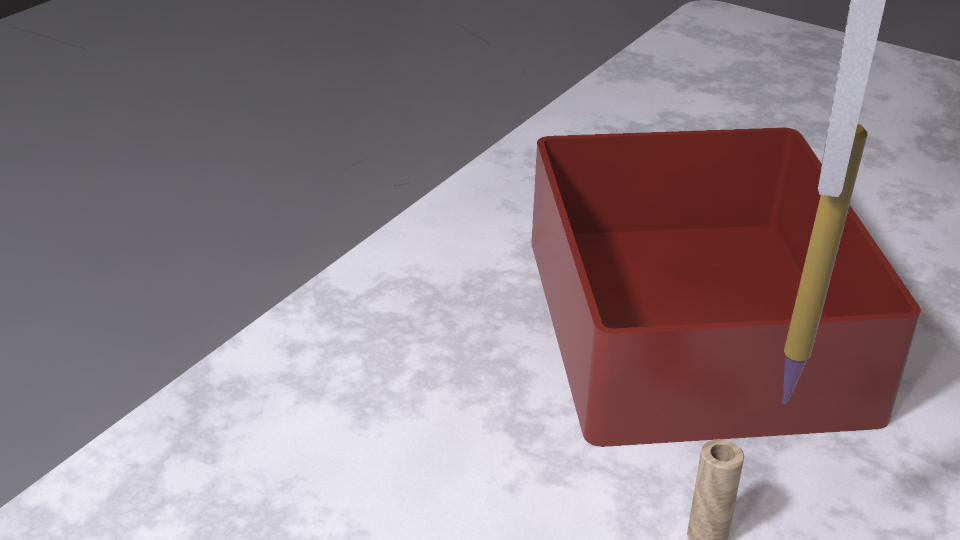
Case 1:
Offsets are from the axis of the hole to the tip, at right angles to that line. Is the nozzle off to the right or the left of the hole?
It's off to the right.
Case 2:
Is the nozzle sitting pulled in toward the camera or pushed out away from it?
Pulled in toward the camera, 13.3 mm.
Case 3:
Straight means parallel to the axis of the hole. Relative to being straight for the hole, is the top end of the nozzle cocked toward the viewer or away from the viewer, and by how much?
Toward the viewer, 2°
